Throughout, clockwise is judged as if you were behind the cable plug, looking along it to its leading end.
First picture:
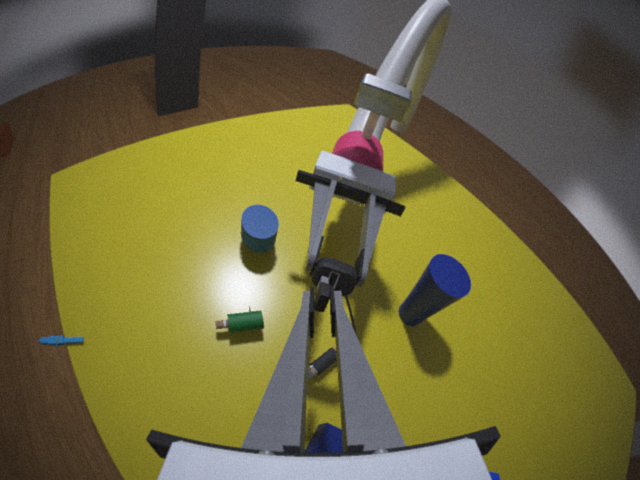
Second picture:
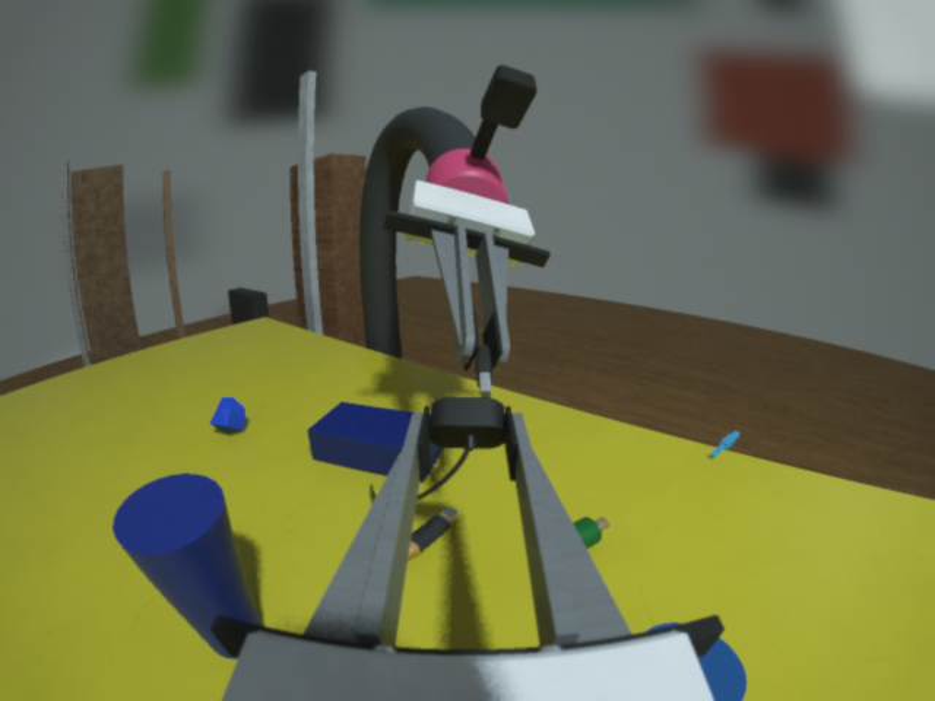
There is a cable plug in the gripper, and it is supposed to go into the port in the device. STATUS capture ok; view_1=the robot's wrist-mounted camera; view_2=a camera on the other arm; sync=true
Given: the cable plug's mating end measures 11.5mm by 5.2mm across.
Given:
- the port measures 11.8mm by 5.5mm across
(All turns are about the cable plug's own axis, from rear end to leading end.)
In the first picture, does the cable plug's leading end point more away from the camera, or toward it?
away
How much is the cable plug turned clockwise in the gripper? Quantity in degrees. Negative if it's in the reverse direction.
20.5
